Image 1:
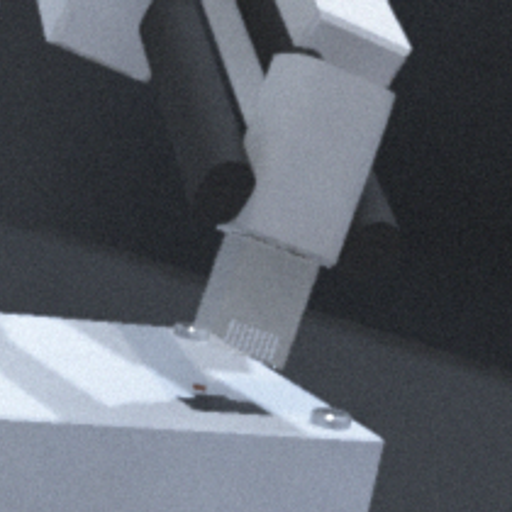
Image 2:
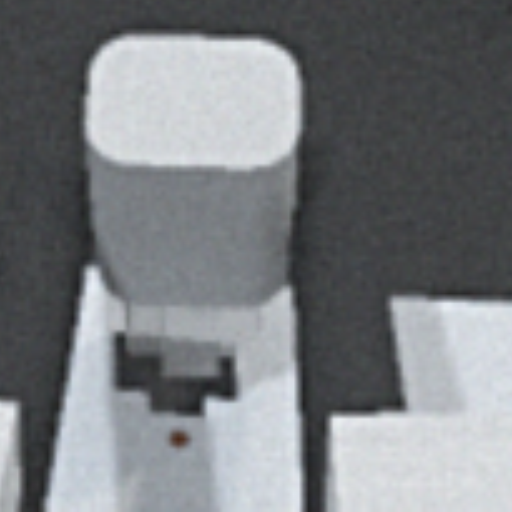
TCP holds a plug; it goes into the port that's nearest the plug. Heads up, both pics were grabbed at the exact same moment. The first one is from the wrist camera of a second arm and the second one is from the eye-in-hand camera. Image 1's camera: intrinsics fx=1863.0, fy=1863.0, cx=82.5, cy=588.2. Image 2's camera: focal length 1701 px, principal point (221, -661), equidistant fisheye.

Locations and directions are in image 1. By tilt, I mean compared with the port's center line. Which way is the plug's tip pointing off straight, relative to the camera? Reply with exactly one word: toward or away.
toward
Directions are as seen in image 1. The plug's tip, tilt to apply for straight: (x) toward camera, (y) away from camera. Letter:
y
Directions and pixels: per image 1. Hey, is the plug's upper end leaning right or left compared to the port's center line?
Right
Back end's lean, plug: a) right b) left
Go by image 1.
a
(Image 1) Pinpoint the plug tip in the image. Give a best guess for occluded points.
(235, 353)
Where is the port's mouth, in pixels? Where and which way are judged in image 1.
(224, 406)
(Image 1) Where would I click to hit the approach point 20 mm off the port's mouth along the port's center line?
(252, 260)
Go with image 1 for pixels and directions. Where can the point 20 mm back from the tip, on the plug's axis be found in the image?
(286, 210)
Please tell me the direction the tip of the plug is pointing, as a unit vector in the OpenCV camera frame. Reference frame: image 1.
[-0.33, 0.94, 0.12]
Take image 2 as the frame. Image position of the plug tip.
(192, 326)
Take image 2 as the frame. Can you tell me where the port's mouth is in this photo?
(175, 366)
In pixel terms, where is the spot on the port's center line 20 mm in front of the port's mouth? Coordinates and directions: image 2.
(228, 250)
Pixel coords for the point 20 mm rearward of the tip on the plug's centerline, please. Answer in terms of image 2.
(192, 222)
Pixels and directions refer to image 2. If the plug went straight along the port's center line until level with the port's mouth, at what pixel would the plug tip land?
(174, 366)
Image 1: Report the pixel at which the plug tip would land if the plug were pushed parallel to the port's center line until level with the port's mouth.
(225, 406)
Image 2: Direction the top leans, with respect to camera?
Toward the camera.
